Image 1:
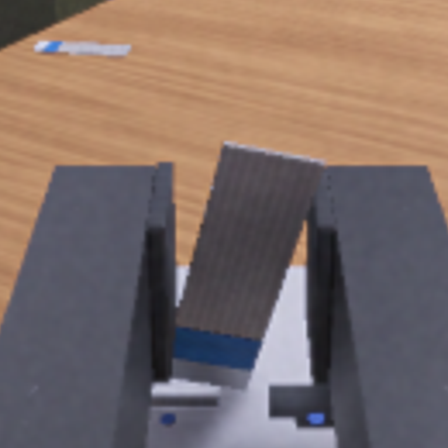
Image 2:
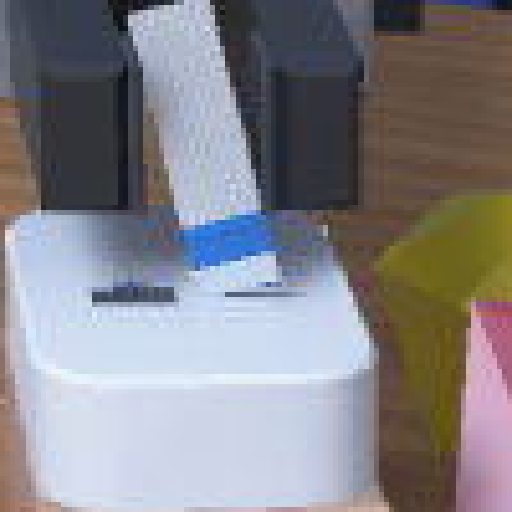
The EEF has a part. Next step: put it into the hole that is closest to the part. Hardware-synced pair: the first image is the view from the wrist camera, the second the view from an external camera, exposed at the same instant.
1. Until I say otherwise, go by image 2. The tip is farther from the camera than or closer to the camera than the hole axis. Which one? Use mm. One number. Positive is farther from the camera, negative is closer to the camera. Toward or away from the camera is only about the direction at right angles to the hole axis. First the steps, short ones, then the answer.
Image 2: tip at [239, 288], hole at [269, 293]
Image 1: tip at [203, 381], hole at [169, 400]
Let g be the gap along the axis, d the offset away from image 2's camera, and s the offset to the right in image 2
s ≈ -4.1 mm
In image 2 it looks 0.6 mm out along the axis: 0.95 g + 0.32 d = 0.6
In image 1 it looks 2.3 mm out along the axis: 0.78 g - 0.62 d + 0.12 s = 2.3
Solving: g = 1.5 mm, d = -2.6 mm
Answer: -2.6
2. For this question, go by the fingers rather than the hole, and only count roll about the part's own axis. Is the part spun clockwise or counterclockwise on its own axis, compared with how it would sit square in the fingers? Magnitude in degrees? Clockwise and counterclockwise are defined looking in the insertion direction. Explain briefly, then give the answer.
Across its tip, its midline runs from [199, 298] to [279, 278]
Square in the fingers, that would run from [200, 298] to [279, 278]
So it's rolled about 1° clockwise
Answer: clockwise, 1°
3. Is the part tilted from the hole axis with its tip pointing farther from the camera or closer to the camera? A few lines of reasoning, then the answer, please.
If it were straight, the part would be seen about 71° from end-on
It's seen about 82° from end-on
Its top leans 82 - 71 = 11° farther from the camera, so its tip points closer to the camera
Answer: closer
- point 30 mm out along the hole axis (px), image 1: [162, 201]
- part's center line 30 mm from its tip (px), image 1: [254, 217]
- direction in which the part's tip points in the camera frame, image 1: [-0.22, 0.77, 0.60]
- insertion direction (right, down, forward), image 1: [0.00, 0.90, 0.43]
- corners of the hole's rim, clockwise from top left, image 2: [225, 292], [311, 290], [313, 294], [226, 296]
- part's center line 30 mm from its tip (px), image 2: [186, 77]
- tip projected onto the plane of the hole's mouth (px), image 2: [240, 299]
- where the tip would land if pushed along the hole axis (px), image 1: [203, 390]
